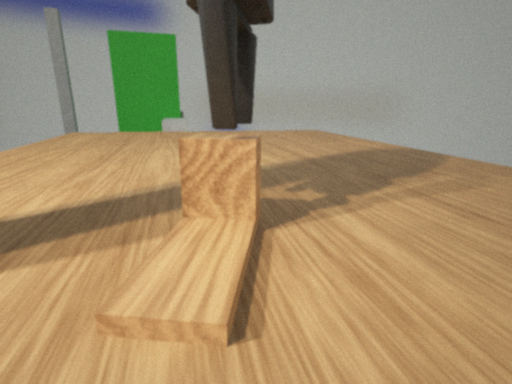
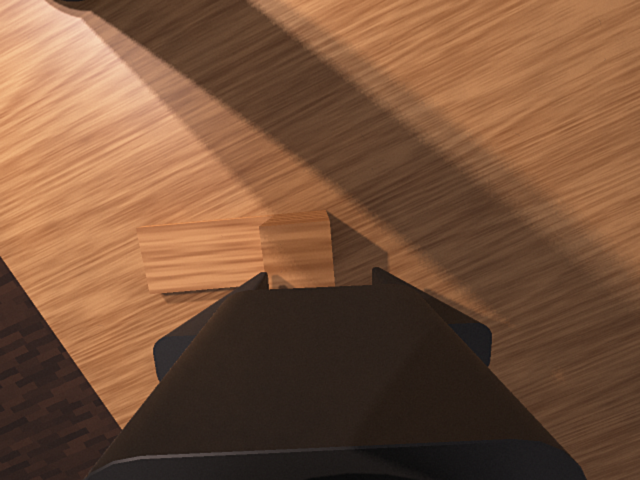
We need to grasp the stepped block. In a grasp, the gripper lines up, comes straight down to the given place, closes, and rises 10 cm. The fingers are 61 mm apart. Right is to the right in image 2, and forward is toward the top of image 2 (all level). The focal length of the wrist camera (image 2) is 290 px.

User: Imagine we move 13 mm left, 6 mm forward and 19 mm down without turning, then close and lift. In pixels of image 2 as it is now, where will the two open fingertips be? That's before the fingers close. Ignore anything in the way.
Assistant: (252, 267) and (346, 263)

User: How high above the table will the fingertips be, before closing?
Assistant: 60 mm

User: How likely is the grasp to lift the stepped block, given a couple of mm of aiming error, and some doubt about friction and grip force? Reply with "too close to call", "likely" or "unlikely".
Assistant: likely

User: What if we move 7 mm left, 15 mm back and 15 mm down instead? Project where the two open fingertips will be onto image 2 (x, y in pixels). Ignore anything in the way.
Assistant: (262, 298) and (356, 294)

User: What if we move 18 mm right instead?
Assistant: (298, 285) and (401, 280)

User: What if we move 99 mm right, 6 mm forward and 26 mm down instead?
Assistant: (420, 262) and (510, 258)

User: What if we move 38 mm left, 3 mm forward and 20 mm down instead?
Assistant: (215, 270) and (308, 266)

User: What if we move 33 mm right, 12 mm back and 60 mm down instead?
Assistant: (322, 273) and (398, 270)

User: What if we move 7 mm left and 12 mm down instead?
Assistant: (261, 279) and (357, 274)

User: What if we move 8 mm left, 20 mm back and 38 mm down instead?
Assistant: (266, 293) and (349, 290)
